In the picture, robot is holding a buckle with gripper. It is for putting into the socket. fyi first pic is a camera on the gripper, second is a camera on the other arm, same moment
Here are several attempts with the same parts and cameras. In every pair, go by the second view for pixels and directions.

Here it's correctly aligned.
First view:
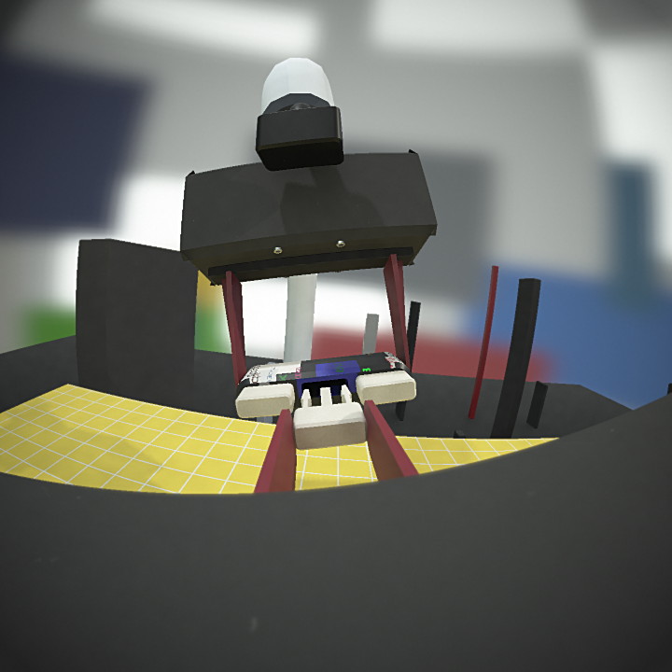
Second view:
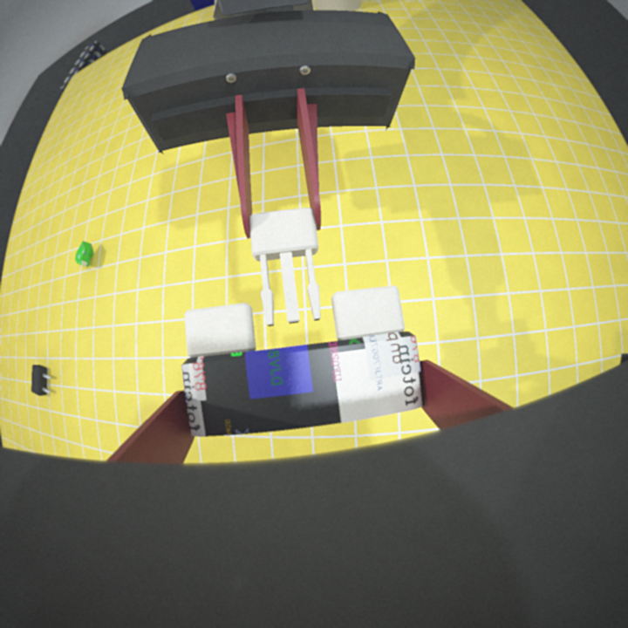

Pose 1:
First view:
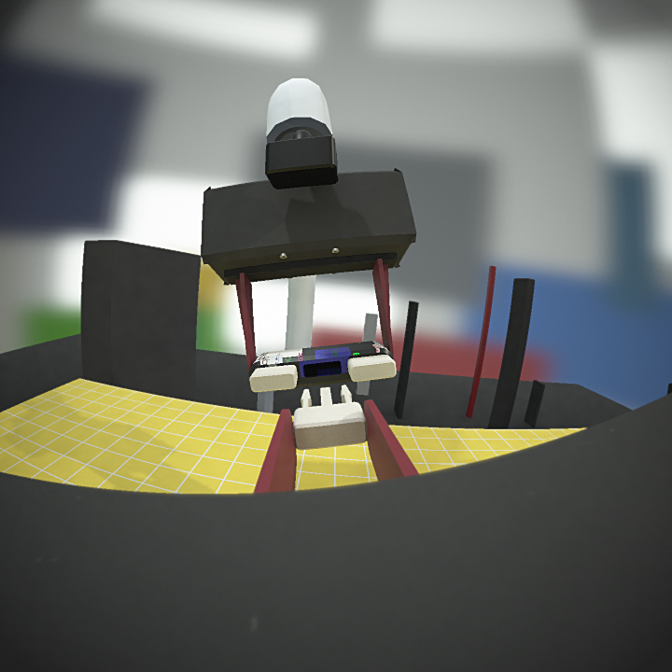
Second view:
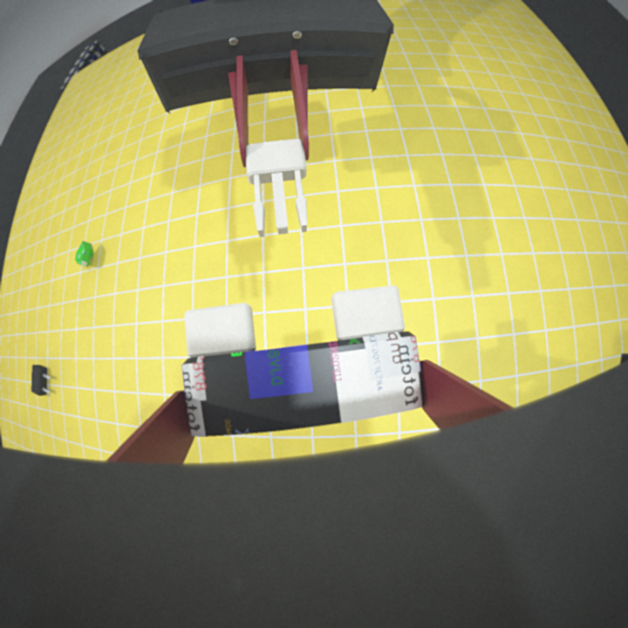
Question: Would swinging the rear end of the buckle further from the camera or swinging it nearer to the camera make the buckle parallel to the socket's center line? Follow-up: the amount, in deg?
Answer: 0 deg
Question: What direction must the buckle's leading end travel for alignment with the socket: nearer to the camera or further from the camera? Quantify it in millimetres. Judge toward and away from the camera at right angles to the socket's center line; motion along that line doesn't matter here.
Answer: Nearer, 0.4 mm
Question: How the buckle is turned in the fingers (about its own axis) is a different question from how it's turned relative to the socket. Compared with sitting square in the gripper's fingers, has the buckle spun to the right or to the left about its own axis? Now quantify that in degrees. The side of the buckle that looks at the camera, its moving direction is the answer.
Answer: 0 deg
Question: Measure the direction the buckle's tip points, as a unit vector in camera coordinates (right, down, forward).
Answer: [0.13, 0.98, -0.15]
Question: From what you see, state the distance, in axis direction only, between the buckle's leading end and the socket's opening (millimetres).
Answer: 46.5 mm

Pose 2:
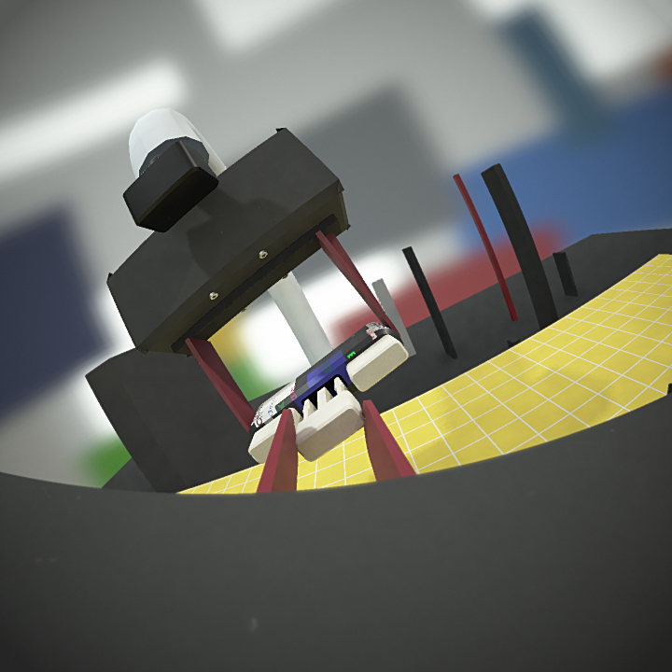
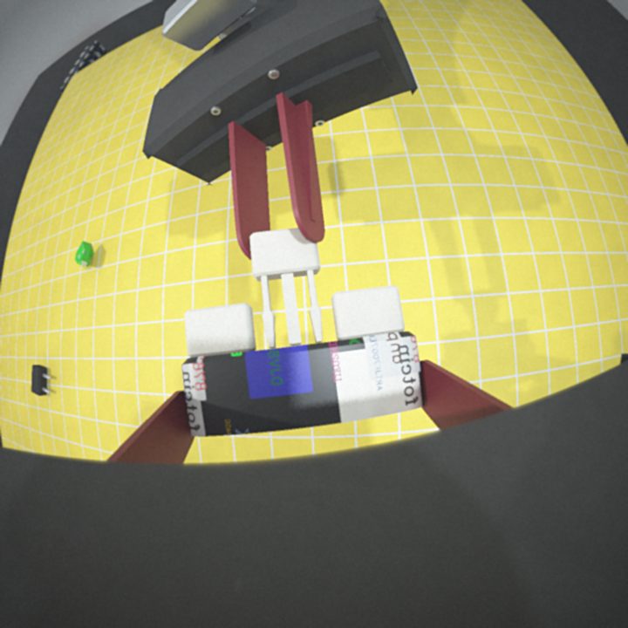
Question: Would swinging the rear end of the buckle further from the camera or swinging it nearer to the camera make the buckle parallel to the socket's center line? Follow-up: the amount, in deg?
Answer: 0 deg
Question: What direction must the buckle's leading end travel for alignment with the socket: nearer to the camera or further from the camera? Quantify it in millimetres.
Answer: Nearer, 0.5 mm
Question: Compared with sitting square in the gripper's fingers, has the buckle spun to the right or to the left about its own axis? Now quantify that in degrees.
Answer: Right, 32 deg
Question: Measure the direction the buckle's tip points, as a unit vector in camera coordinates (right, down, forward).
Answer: [0.13, 0.98, -0.14]
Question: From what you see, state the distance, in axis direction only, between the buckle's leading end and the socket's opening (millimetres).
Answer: 0.7 mm

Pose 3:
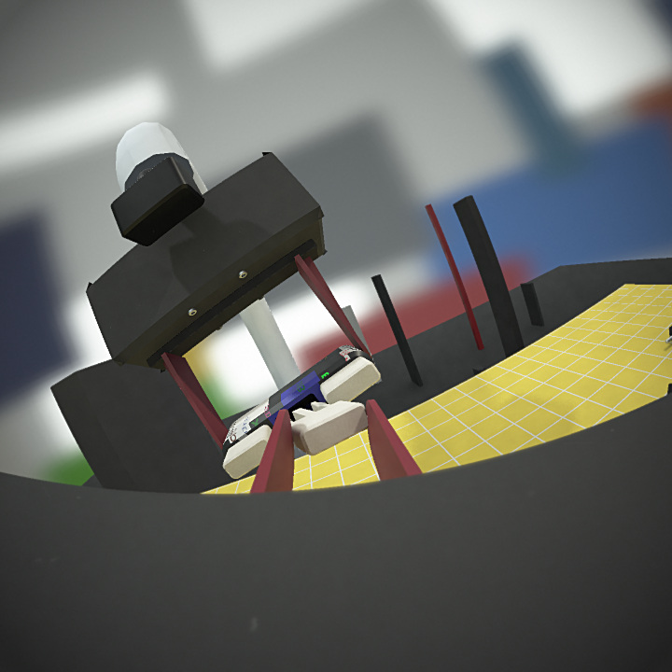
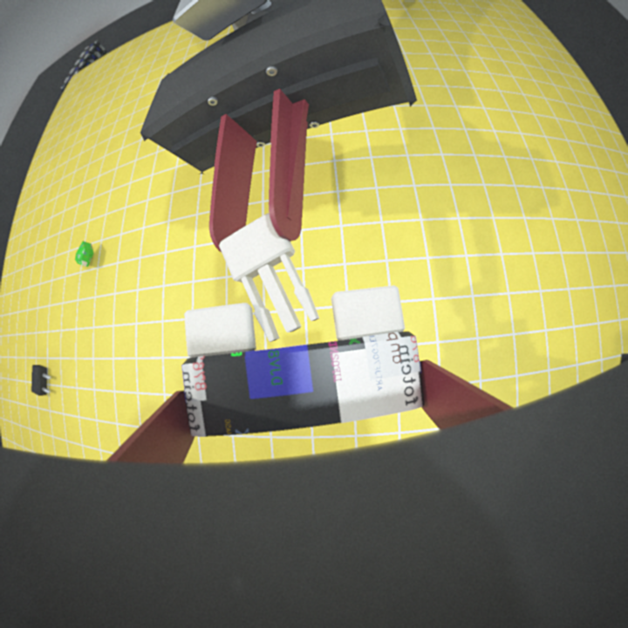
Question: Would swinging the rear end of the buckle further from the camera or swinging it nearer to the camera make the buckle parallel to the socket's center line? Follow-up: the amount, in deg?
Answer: Further, 1 deg
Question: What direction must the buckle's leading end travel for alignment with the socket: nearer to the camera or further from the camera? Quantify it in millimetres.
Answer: Nearer, 0.2 mm
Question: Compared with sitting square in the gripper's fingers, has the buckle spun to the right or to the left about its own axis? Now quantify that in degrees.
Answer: Right, 15 deg
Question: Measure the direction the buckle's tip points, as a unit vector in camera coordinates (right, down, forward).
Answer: [0.43, 0.89, -0.10]
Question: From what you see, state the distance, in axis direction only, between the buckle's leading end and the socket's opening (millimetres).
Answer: 6.2 mm

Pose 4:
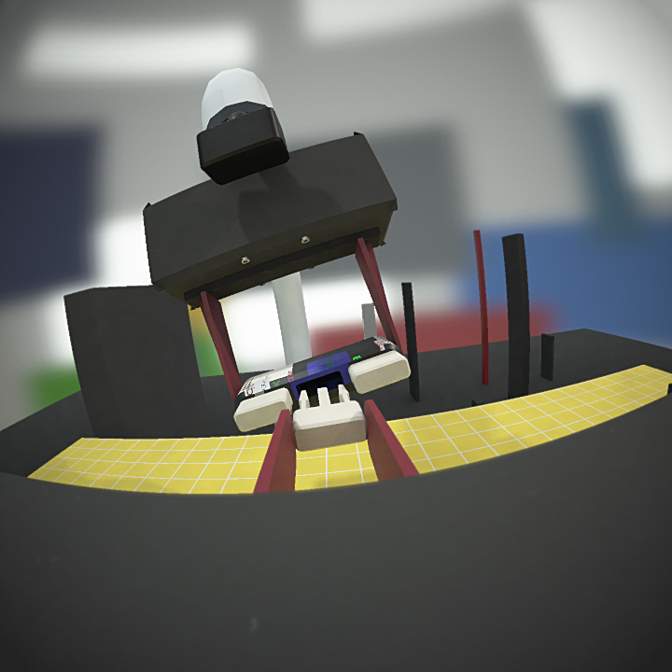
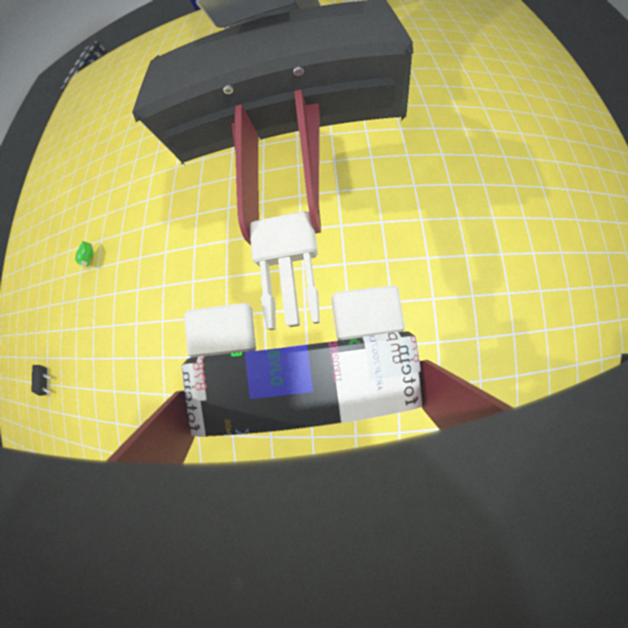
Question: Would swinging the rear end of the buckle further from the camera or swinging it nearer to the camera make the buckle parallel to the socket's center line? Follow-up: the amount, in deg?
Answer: 0 deg
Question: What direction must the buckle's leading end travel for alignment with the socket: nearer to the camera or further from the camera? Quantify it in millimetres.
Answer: Nearer, 2.4 mm
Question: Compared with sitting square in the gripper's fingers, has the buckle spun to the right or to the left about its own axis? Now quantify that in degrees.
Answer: Right, 3 deg
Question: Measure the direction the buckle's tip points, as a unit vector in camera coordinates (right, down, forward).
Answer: [0.13, 0.98, -0.15]
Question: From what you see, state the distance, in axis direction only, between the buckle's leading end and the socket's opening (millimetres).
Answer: 8.0 mm

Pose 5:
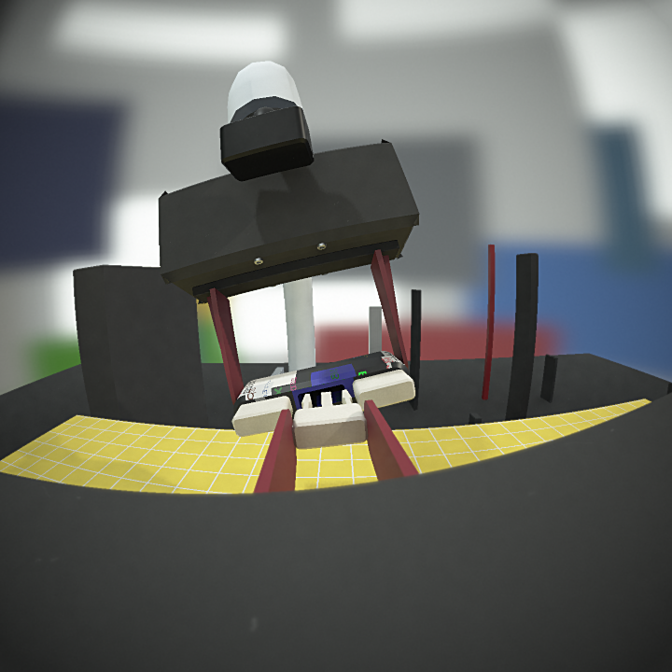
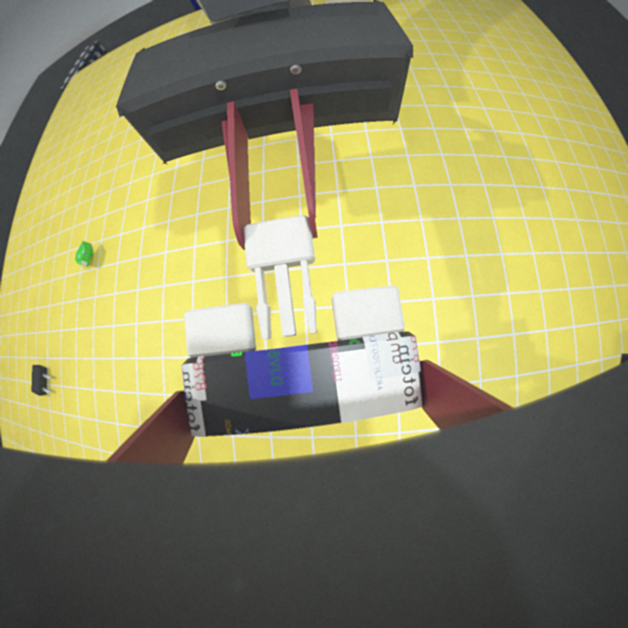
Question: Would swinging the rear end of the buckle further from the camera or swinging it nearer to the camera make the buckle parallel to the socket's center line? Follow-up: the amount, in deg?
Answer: Further, 4 deg
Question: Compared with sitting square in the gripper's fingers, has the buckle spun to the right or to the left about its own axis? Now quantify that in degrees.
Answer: 0 deg
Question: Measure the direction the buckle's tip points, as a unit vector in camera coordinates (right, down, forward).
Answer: [0.13, 0.99, -0.08]
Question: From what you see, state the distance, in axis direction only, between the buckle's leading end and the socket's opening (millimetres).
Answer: 4.1 mm
